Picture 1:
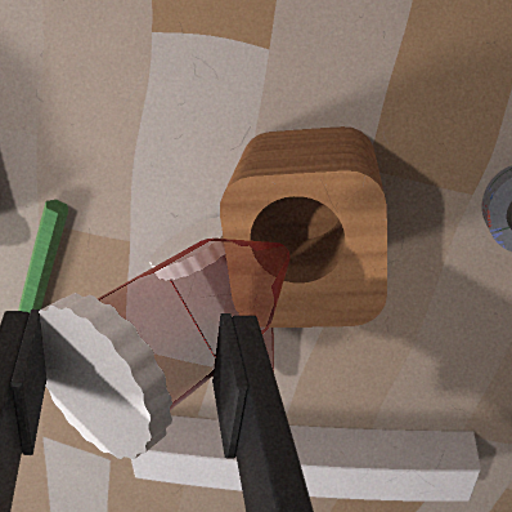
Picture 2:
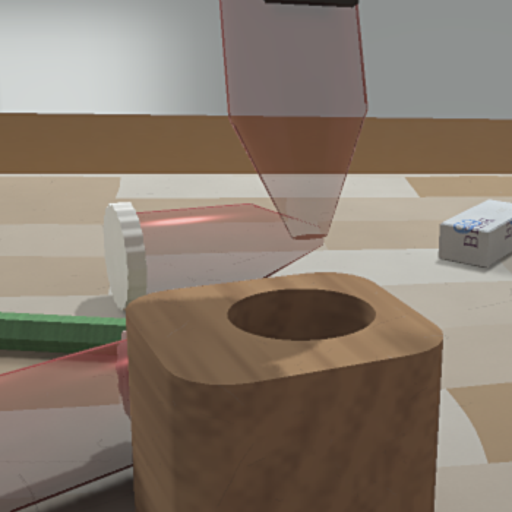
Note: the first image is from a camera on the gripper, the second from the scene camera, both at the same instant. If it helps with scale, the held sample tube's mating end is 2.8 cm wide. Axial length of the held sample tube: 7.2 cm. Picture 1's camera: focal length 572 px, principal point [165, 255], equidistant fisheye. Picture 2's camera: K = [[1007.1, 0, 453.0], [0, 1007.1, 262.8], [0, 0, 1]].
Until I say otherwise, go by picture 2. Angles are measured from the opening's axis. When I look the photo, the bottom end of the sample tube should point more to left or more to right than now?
left
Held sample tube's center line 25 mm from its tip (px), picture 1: [226, 291]
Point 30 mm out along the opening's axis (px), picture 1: [289, 292]
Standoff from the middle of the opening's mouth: 14.3 mm
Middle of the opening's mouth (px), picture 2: [302, 312]

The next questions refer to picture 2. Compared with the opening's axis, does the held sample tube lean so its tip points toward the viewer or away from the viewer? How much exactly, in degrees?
25° toward

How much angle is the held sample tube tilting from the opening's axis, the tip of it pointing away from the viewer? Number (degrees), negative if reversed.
-25
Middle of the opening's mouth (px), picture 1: [297, 241]
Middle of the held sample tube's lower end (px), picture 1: [279, 254]
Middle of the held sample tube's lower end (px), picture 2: [309, 236]
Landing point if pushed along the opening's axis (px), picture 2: [308, 304]

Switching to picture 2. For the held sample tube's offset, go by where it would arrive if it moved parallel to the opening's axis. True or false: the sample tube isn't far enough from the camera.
False
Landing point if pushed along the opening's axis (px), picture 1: [283, 232]
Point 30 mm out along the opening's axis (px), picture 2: [303, 164]
